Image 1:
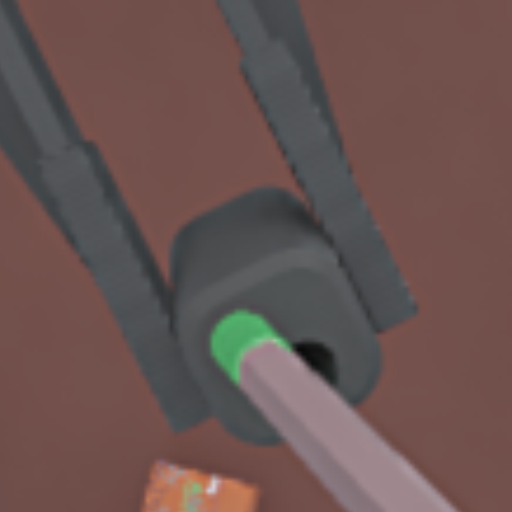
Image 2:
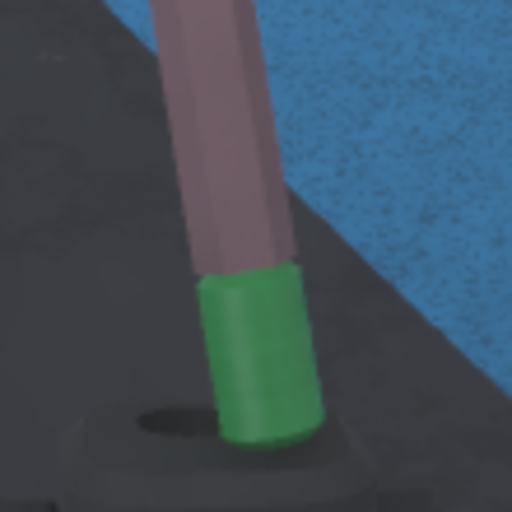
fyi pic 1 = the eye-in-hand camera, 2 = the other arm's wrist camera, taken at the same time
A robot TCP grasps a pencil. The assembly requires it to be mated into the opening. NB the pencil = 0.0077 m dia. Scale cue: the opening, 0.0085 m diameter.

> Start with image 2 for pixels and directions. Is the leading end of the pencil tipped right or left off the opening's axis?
right
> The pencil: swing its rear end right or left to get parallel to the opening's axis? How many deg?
9 degrees right
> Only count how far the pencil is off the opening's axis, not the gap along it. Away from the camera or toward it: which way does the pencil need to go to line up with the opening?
away
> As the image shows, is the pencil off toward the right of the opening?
Yes
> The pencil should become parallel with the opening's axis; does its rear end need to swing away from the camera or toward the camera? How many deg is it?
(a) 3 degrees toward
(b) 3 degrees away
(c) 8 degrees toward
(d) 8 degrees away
a
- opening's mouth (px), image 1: (307, 371)
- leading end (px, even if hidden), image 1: (238, 339)
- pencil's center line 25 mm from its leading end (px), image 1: (292, 396)
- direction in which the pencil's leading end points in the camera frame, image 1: [-0.28, -0.19, 0.94]
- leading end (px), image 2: (275, 439)
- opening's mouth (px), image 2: (189, 421)
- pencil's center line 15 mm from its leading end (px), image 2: (243, 249)
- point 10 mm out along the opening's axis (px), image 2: (189, 301)
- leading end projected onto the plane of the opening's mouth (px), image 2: (274, 449)
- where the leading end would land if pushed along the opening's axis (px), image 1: (238, 337)
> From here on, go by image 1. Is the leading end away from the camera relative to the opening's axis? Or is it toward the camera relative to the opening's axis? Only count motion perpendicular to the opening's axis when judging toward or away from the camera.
toward
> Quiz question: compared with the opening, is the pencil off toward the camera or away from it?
Toward it
